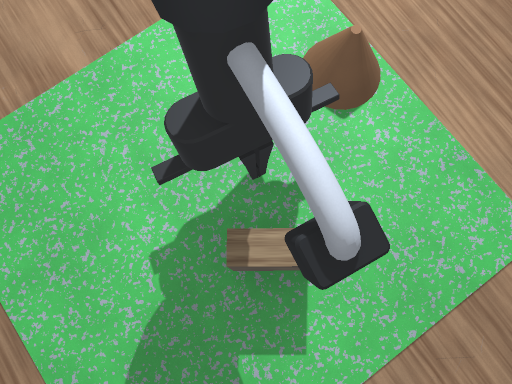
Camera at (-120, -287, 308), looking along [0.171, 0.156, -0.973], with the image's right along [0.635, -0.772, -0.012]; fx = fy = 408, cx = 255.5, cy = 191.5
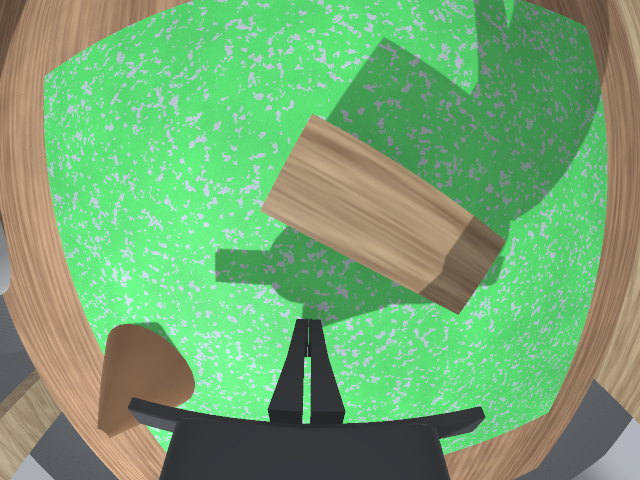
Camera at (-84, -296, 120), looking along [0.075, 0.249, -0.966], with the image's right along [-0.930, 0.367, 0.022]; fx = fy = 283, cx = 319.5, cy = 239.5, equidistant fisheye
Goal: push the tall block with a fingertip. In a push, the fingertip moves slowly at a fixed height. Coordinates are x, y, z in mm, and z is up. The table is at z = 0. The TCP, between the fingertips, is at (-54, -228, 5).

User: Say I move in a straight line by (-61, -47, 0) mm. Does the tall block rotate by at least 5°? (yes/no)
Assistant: yes

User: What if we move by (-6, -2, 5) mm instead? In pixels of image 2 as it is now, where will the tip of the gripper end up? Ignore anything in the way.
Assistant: (318, 324)

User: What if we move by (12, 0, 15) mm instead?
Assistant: (283, 351)

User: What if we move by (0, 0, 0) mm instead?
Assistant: (309, 326)

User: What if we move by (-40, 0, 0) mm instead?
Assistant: (389, 297)
